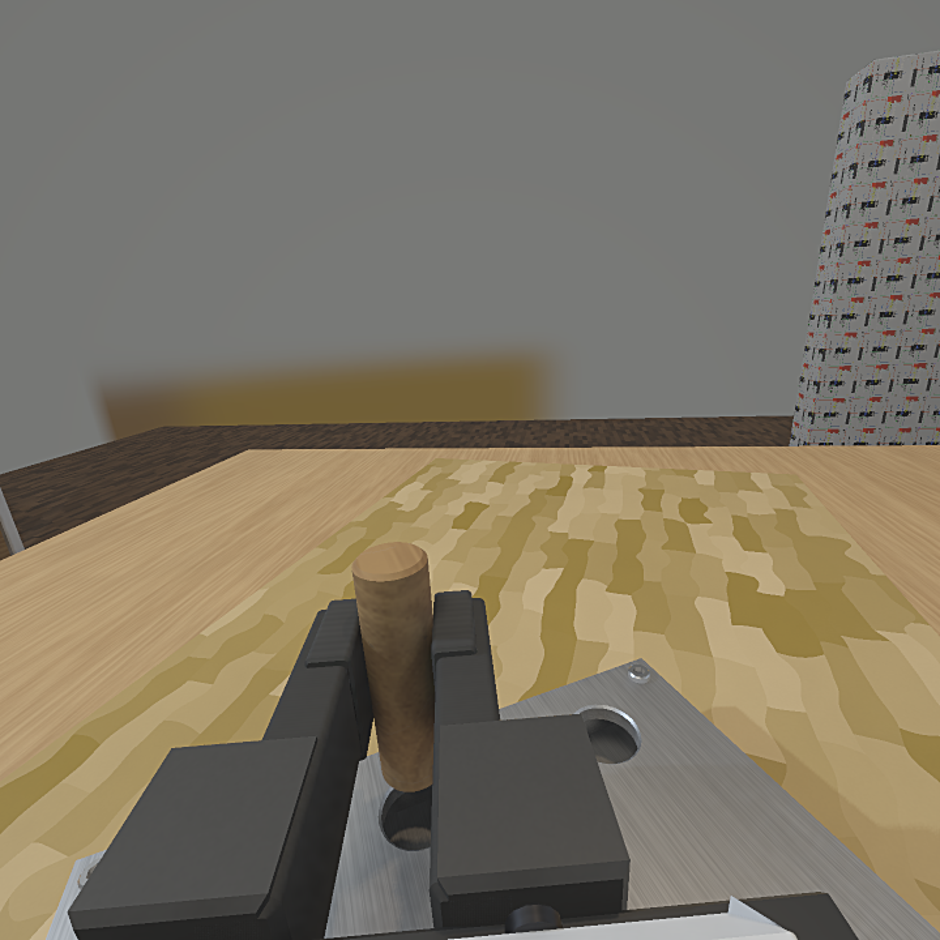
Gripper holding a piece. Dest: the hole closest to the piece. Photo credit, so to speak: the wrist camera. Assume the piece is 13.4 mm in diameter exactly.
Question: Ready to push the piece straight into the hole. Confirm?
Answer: Yes. It's lined up and straight, so guide it straight in.
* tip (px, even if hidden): [414, 764]
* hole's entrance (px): [419, 807]
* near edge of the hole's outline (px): [424, 846]
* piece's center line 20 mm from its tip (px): [405, 686]
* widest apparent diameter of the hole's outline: 81 px
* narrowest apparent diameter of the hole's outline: 70 px
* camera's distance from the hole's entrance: 12.5 cm
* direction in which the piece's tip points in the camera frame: [0.06, 0.95, 0.31]
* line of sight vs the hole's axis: 37.2°
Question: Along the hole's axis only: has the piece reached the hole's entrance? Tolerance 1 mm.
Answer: no
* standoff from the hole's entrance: 0.0113 m
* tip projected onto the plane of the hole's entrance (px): [419, 803]
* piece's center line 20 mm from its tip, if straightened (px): [404, 687]
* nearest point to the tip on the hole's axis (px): [414, 767]
